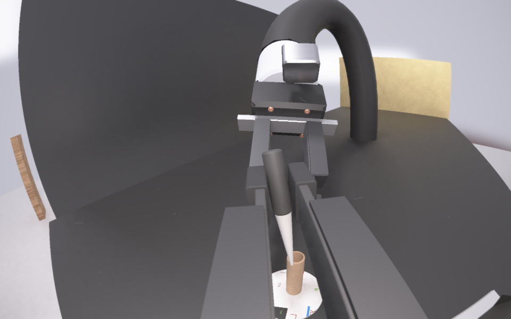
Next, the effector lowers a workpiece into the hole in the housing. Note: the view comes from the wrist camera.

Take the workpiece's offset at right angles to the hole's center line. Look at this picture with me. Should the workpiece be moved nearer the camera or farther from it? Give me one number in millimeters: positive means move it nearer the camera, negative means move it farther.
-12 mm
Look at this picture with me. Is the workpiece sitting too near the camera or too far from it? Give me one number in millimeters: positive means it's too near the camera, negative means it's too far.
+12 mm
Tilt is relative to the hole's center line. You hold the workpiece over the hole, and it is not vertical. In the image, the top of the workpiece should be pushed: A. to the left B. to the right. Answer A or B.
B
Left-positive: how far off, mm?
2 mm
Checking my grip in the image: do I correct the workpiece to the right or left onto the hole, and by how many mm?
Right, 2 mm
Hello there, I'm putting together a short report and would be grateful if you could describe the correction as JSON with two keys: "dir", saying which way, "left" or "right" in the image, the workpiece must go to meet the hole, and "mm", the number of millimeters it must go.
{"dir": "right", "mm": 2}
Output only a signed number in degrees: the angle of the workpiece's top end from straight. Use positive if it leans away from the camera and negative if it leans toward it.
12
